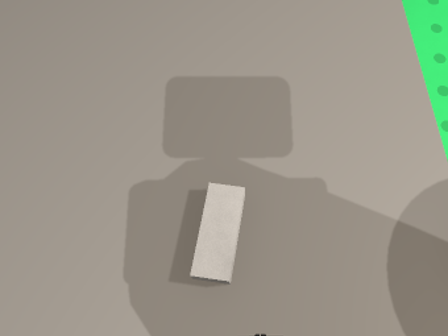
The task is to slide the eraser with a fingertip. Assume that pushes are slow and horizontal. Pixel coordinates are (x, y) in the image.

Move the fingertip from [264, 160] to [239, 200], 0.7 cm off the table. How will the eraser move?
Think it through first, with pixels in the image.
In the image, it goes mostly down.
The center of mass is at [219, 232].
The push's line passes through the center of mass.
Pushing down, through the center of mass, slides it with almost no turn.
Answer: It slides along with almost no turn.
